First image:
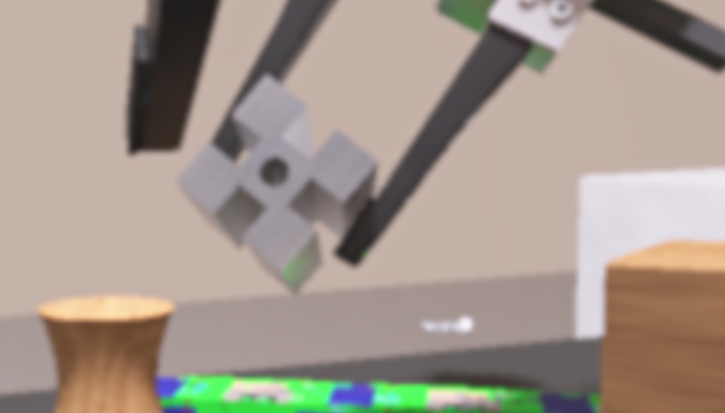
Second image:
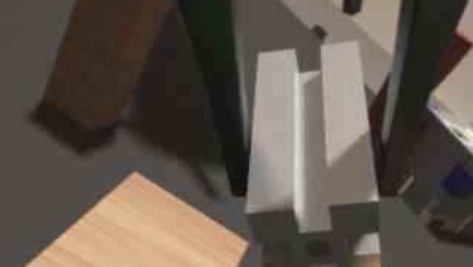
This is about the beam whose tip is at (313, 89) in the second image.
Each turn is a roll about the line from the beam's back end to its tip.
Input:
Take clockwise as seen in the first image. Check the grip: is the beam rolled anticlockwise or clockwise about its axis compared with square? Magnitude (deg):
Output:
8.0° clockwise
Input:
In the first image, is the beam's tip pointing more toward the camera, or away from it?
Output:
toward
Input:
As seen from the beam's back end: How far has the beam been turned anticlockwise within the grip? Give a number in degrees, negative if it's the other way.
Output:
8.0
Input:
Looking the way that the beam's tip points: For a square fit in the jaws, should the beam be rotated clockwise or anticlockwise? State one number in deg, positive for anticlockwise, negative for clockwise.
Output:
-8.0
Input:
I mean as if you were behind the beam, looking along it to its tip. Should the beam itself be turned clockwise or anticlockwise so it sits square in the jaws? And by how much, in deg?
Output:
8.0° clockwise
